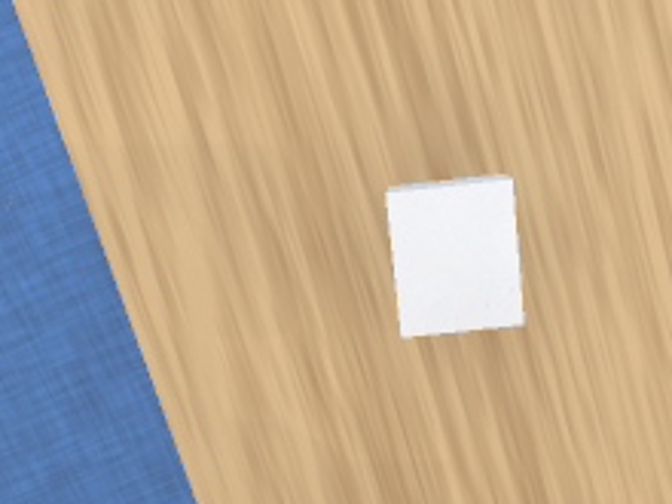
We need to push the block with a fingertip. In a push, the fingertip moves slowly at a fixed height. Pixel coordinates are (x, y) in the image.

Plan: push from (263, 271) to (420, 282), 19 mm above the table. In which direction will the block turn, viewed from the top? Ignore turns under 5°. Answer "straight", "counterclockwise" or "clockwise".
counterclockwise
